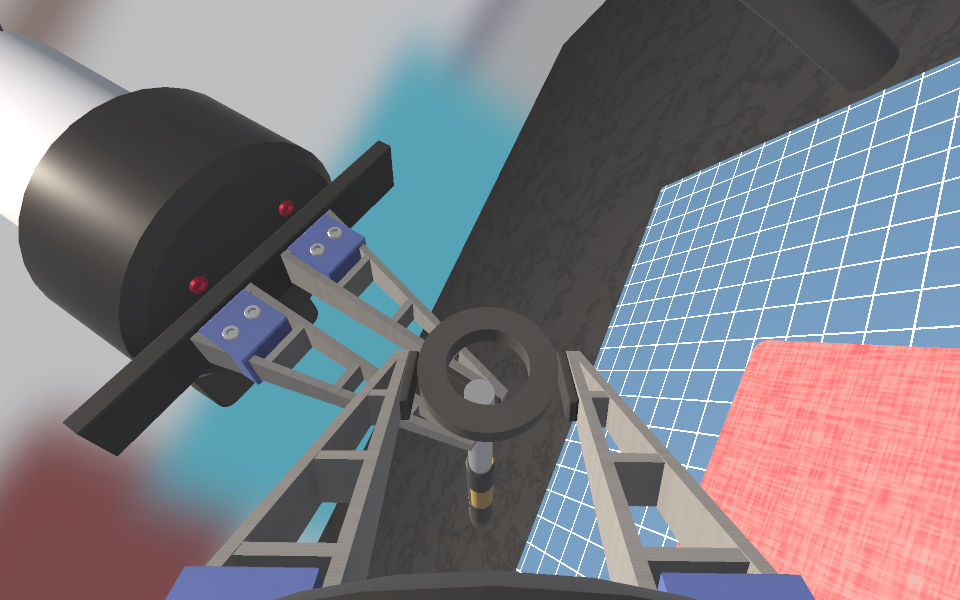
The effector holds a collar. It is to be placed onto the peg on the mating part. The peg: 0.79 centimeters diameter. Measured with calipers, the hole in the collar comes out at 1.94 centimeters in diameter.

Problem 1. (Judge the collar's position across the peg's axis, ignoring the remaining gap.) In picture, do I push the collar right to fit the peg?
No

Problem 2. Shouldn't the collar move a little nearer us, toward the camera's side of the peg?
No
